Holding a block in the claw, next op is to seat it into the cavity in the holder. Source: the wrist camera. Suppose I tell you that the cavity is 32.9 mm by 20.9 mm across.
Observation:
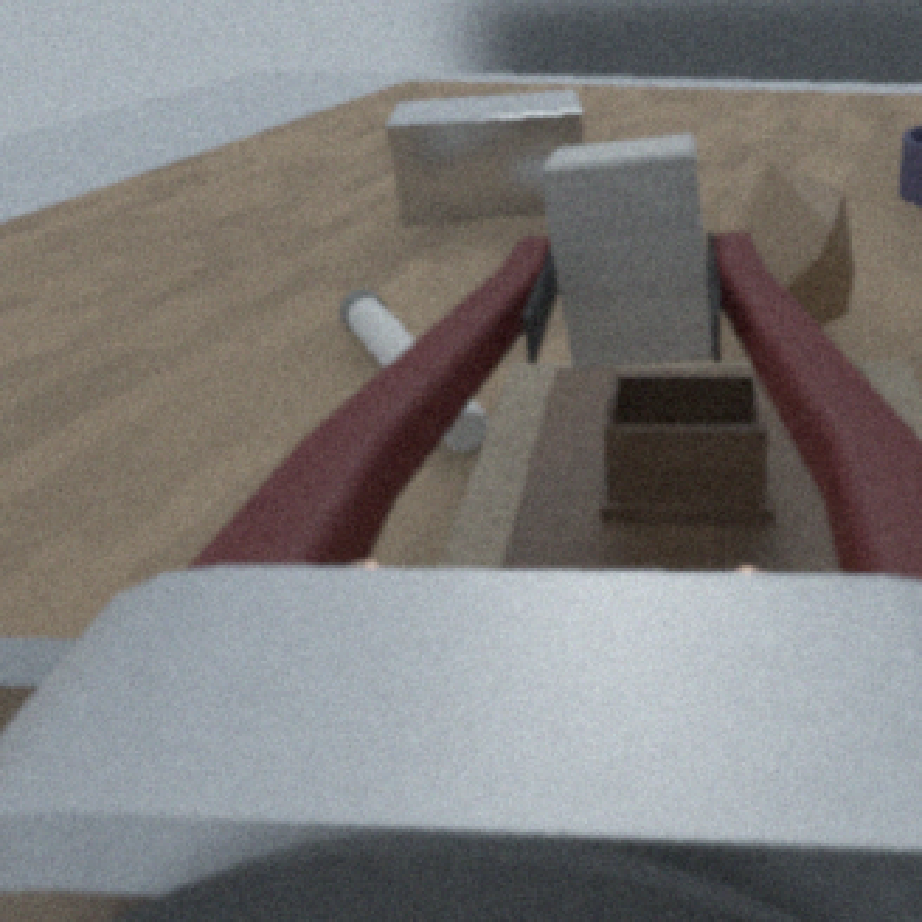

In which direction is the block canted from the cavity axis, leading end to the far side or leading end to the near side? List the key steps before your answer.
Leading end at [644, 348]
30 mm back along its center line: [629, 223]
If it were straight, that would be at [639, 225]
The difference has a component of 3.3 px to the far side
At about 1.63 px/mm, that's 3.3 / 1.63 = 2.0 mm
Its tail end leans asin(2.0 / 30) = 4° that way, so its leading end points to the near side
Answer: near side
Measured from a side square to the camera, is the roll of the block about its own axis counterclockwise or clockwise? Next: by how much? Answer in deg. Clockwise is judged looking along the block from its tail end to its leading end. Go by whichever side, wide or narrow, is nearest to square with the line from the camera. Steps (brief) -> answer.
Across its leading end, its midline runs from [581, 353] to [709, 342]
Square to the camera, that would run from [581, 355] to [708, 340]
So it's rolled about 6° clockwise
Answer: clockwise, 6°
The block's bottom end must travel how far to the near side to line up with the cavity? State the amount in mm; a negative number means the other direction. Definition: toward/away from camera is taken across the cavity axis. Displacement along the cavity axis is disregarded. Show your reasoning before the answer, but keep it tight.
Leading end at [644, 348], cavity at [685, 399]
Gap along the axis ≈ 12.2 mm
Pushed straight in, it lands at [646, 393]
Its miss has a component of 7.4 px to the far side
Scale that way ≈ 2.28 px/mm
Offset = 7.4 / 2.28 = 3.2 mm
Answer: 3.2
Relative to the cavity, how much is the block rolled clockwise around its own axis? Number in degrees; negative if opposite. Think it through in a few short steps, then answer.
Across its leading end, its midline runs from [581, 353] to [709, 342]
Matched to the cavity, that would run from [581, 353] to [709, 342]
So it's rolled about 0°
Answer: 0
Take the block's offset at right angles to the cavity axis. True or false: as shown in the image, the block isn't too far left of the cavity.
False
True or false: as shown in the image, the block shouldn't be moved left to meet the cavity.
True
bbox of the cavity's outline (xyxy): [611, 376, 760, 425]
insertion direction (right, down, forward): [0.05, 0.90, 0.44]
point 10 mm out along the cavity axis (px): [684, 362]
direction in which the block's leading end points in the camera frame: [0.13, 0.92, 0.37]
